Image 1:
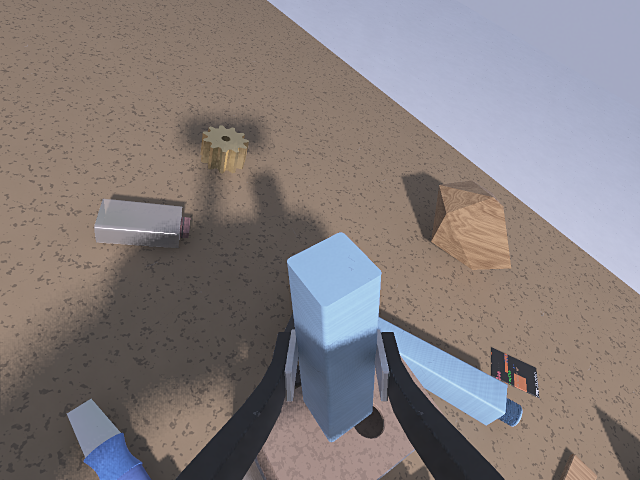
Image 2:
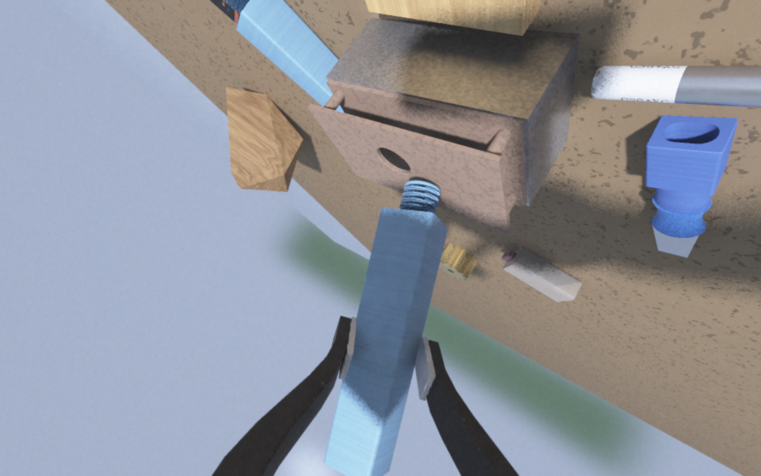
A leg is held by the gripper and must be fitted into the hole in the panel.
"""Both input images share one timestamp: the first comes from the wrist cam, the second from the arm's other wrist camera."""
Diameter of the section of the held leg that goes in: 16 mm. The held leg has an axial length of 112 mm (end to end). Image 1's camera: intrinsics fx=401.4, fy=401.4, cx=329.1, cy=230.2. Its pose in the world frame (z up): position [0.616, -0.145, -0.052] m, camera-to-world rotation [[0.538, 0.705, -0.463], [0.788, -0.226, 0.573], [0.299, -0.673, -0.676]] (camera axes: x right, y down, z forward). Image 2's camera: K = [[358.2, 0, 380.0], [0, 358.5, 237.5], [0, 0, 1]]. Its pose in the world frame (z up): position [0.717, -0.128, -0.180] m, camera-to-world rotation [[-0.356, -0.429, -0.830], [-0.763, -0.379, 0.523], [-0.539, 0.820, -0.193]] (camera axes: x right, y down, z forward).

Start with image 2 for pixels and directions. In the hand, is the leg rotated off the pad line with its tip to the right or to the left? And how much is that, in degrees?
left, 1 degree
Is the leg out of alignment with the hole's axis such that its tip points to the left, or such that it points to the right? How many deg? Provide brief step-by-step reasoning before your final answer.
Tip at (422, 187)
50 mm back along its center line: (395, 302)
If it were straight, that would be at (358, 286)
The difference has a component of 40.0 px to the right
At about 2.48 px/mm, that's 40.0 / 2.48 = 16.1 mm
Its tail end leans asin(16.1 / 50) = 19° that way, so its tip points to the left
Answer: left, 19 degrees
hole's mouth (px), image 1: (368, 419)
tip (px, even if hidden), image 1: (337, 416)
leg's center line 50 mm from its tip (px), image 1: (336, 368)
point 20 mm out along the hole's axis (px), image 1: (384, 403)
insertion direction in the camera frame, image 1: [-0.30, 0.67, 0.68]
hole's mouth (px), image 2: (393, 161)
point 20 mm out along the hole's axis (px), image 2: (368, 198)
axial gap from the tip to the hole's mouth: 2.8 mm
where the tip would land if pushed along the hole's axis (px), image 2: (426, 182)
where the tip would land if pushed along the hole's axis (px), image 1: (335, 418)
